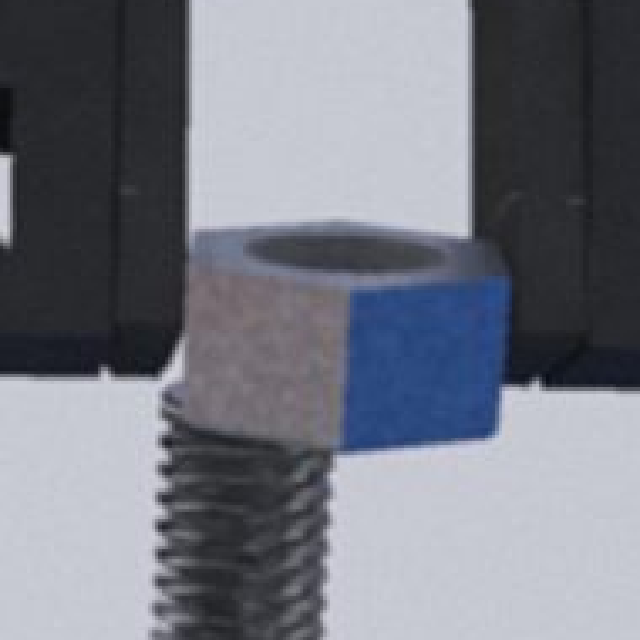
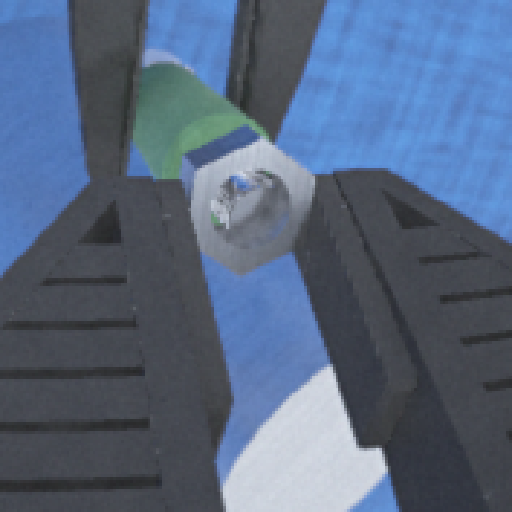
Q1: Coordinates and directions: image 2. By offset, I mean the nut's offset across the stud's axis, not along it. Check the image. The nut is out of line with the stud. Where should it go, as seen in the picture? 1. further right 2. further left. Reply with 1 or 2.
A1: 1

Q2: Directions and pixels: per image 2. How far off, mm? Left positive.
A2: 3 mm

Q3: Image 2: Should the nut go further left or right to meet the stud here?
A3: right

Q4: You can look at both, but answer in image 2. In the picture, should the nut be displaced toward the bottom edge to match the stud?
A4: Yes

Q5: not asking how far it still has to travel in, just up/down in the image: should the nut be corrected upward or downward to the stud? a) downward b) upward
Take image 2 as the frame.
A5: a

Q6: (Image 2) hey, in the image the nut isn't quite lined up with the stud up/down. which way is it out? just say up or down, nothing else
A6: up
